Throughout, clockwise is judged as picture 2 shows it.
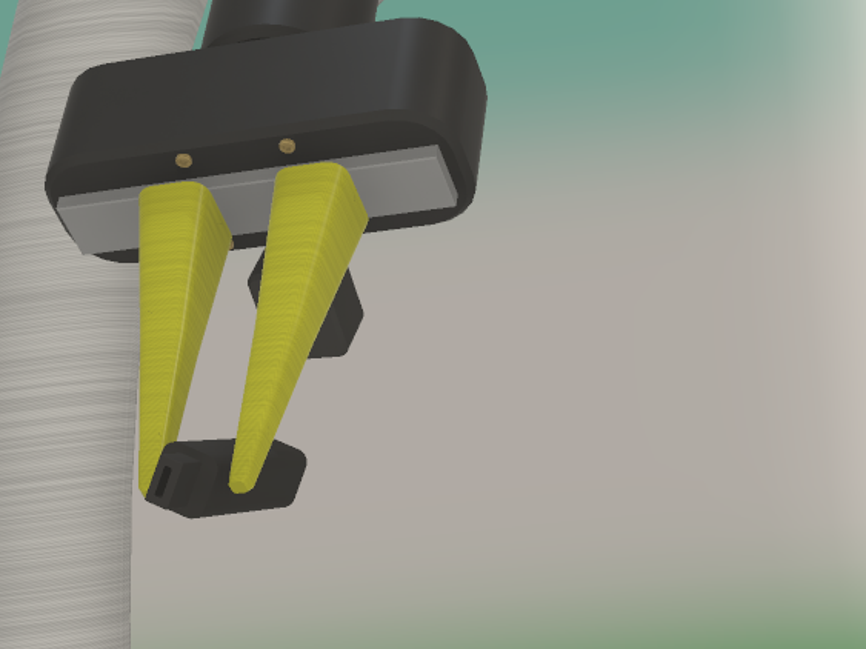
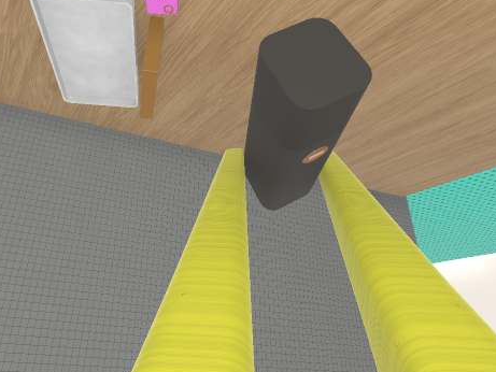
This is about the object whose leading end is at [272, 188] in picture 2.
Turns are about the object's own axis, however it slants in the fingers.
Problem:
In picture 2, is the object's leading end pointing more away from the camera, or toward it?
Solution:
Away

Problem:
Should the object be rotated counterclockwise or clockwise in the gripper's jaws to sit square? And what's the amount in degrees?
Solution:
27.2° clockwise
